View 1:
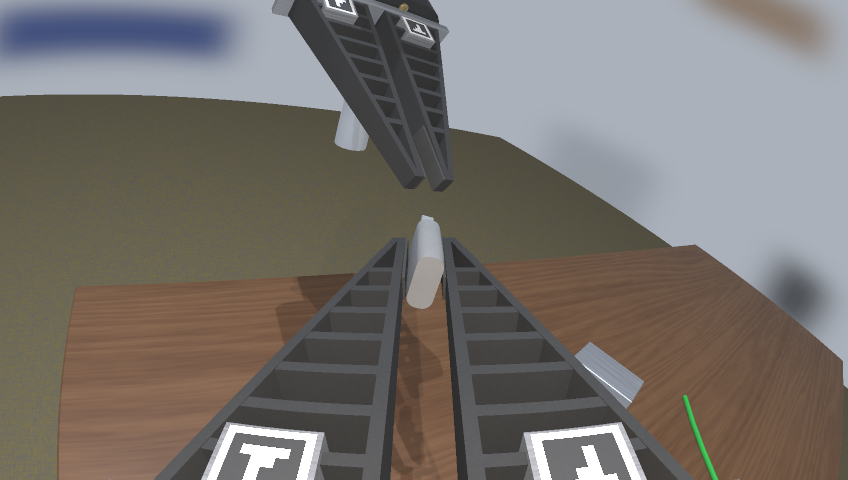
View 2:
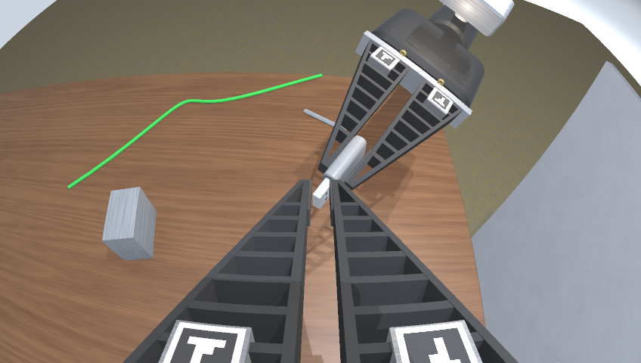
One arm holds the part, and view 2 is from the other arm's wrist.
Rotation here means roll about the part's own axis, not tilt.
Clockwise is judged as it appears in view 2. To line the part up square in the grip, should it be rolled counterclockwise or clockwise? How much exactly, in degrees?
17° clockwise
